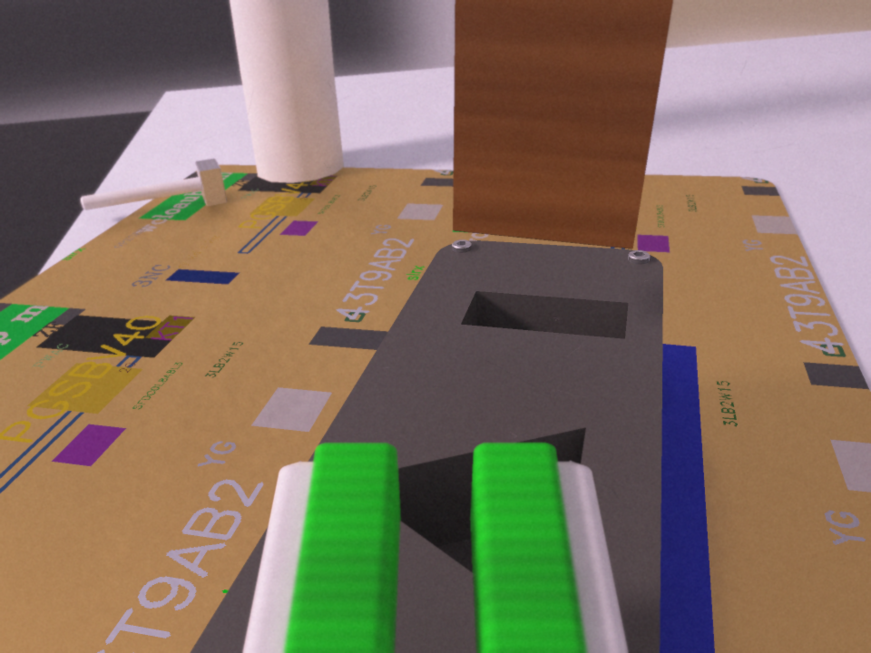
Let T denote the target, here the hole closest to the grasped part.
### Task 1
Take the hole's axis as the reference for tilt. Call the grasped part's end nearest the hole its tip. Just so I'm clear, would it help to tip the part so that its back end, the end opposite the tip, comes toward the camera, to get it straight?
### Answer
No

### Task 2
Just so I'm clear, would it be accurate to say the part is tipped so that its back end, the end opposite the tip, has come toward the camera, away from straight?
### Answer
Yes

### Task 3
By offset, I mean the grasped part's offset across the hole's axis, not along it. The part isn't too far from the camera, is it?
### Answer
No, it isn't.

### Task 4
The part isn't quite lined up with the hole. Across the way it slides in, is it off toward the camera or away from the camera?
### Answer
toward

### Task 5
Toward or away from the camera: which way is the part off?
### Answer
Toward the camera

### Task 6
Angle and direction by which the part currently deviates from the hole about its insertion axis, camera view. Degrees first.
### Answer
2° counterclockwise

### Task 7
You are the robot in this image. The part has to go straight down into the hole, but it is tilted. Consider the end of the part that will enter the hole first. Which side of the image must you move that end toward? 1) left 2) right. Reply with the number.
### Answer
2

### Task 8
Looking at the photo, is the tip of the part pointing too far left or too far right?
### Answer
It's pointing too far left.
